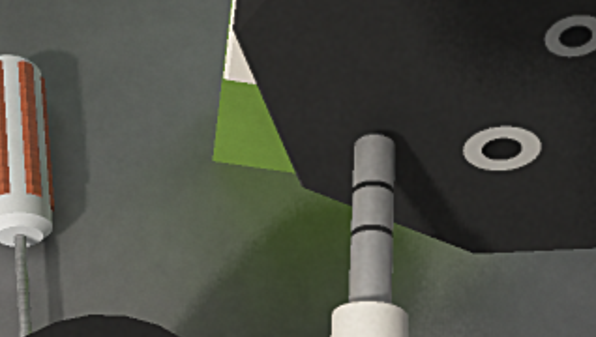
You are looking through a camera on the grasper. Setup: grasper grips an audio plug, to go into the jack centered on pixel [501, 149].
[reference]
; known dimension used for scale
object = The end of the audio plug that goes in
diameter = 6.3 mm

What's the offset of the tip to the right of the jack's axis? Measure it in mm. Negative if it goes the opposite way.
-20

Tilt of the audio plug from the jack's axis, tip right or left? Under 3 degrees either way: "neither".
neither

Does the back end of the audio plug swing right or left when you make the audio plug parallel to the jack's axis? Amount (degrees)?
left, 1 degree

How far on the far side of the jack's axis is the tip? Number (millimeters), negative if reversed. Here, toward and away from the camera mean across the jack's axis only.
-7

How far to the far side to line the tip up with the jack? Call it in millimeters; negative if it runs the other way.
7
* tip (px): (374, 140)
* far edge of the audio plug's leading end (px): (375, 148)
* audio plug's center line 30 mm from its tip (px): (369, 315)
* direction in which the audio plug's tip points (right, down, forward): [0.05, -0.94, 0.33]
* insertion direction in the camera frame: [0.07, -0.93, 0.36]
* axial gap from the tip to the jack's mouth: 3 mm
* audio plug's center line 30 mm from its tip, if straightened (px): (366, 312)
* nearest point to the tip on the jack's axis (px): (502, 163)
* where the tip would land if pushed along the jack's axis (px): (375, 126)
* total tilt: 2 degrees
